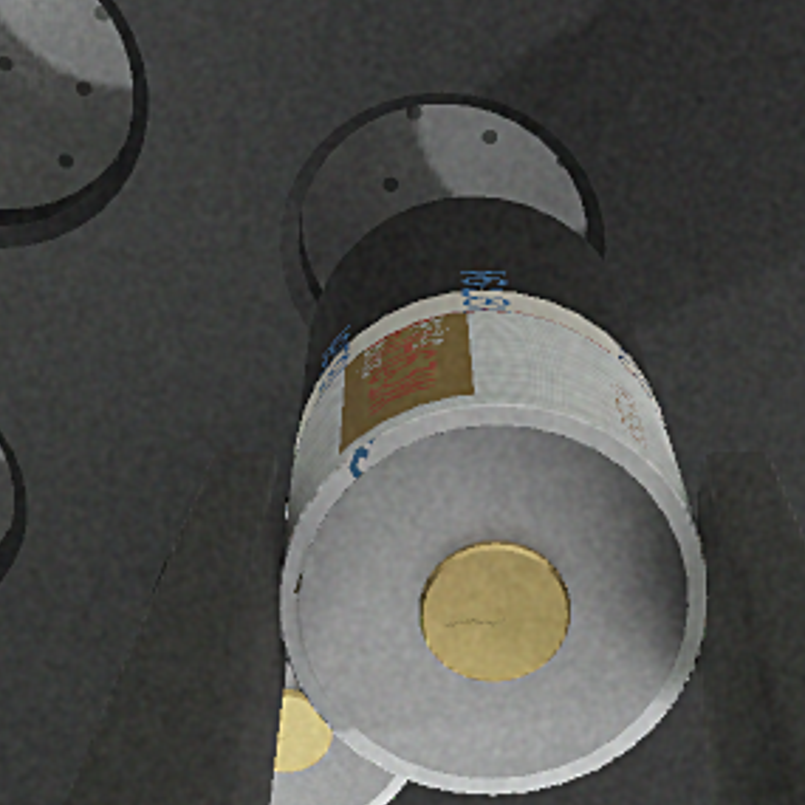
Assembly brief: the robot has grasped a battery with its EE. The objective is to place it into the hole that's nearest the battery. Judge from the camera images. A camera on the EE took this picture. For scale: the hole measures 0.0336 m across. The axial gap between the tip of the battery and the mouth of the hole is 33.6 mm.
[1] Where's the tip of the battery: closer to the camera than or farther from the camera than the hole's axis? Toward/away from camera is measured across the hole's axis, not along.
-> Closer
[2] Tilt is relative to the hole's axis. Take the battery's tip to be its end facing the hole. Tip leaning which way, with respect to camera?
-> Away from the camera.
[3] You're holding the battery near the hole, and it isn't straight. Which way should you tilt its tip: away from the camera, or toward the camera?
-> toward
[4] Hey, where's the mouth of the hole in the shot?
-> (442,250)
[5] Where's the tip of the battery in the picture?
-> (471,354)
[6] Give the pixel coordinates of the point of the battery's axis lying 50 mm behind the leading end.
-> (489,550)
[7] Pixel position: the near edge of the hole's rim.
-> (447,110)
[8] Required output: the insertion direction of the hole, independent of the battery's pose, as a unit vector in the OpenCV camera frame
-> [0.00, -0.50, 0.86]
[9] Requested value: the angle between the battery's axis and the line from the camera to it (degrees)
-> 19°
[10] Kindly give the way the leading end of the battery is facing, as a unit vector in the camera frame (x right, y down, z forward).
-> [-0.04, -0.40, 0.92]
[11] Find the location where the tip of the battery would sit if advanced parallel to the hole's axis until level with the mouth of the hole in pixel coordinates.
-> (473,229)
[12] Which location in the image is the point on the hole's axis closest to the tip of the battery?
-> (436,376)
